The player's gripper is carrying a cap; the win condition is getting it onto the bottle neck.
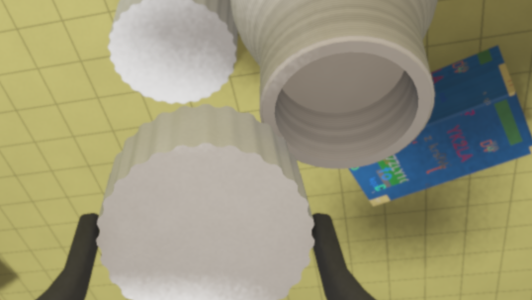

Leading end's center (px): (205, 195)
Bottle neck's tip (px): (345, 110)
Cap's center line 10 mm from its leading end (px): (205, 220)
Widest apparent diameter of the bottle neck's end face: 169 px
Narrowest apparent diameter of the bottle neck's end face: 126 px
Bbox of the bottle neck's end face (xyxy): [263, 41, 431, 168]
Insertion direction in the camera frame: [0.07, -0.76, 0.65]
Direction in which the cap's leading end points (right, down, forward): [0.00, -0.51, 0.86]
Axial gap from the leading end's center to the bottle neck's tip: 6.5 mm
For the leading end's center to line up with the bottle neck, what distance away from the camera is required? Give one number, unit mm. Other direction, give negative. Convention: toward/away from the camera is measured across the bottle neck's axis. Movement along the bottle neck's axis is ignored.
-16.1
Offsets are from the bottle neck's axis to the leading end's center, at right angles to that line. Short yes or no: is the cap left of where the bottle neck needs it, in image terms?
Yes
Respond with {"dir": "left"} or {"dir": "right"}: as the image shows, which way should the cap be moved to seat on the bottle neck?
{"dir": "right"}
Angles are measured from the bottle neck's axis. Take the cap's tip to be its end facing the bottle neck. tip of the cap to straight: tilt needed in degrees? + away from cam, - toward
-18°
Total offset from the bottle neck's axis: 31.6 mm
